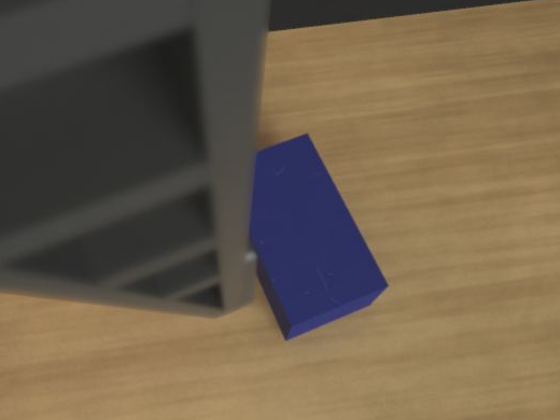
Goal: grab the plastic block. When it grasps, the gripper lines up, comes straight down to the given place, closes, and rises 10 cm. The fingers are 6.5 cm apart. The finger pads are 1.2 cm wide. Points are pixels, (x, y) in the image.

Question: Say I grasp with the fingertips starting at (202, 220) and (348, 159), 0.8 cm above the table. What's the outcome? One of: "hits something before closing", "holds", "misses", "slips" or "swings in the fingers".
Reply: holds
